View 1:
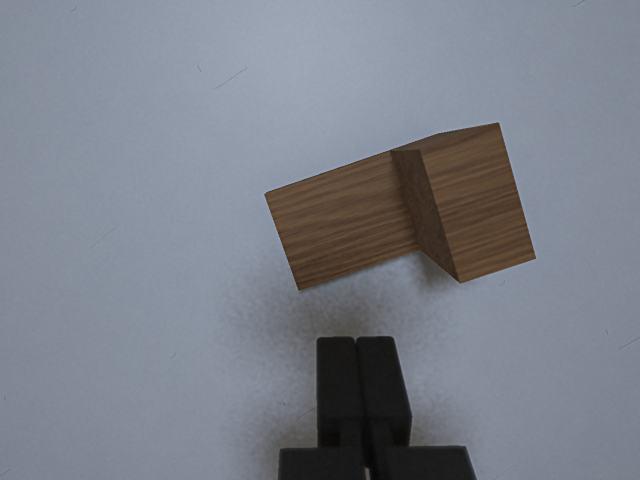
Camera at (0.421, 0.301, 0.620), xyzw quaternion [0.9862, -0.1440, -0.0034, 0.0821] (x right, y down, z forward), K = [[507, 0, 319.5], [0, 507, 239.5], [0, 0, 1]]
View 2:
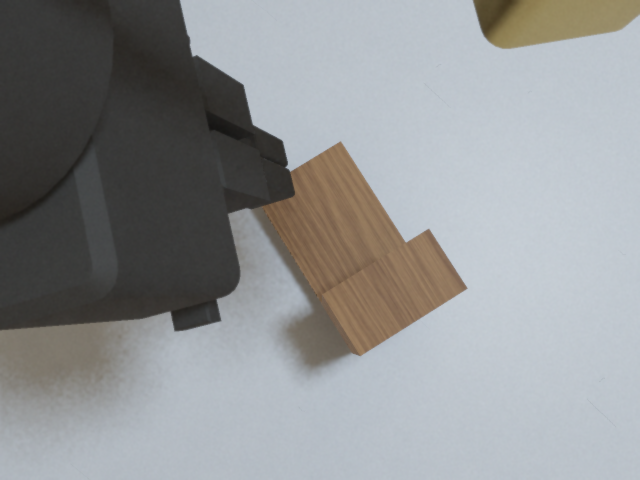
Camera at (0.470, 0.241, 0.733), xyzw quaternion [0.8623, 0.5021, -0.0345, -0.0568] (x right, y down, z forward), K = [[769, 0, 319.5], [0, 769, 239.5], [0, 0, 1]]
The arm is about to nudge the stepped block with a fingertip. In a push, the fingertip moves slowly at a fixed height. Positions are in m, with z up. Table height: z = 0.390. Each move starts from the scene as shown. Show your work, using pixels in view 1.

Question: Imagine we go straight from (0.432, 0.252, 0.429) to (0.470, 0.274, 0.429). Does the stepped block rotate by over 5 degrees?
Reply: Center of mass: (411, 204)
Path: (373, 272) to (456, 188)
Looking along the push, its line passes 0.006 m right of the center of mass.
Pushing on the right turns it counterclockwise.
Answer: Yes

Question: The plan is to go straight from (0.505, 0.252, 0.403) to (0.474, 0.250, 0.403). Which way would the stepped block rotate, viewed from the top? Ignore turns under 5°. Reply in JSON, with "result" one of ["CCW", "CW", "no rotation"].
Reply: Center of mass: (411, 204)
Path: (529, 209) to (460, 235)
Looking along the push, its line passes 0.023 m left of the center of mass.
Pushing on the left turns it clockwise.
Answer: {"result": "CW"}

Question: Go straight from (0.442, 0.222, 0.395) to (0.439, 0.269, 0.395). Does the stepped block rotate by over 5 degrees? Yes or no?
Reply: Center of mass: (411, 204)
Path: (402, 309) to (370, 214)
Looking along the push, its line passes 0.016 m left of the center of mass.
Pushing on the left turns it clockwise.
Answer: Yes

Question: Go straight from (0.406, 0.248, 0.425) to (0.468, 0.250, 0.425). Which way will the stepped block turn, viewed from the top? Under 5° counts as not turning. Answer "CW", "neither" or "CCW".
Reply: Center of mass: (411, 204)
Path: (311, 297) to (462, 247)
Looking along the push, its line passes 0.022 m right of the center of mass.
Pushing on the right turns it counterclockwise.
Answer: CCW
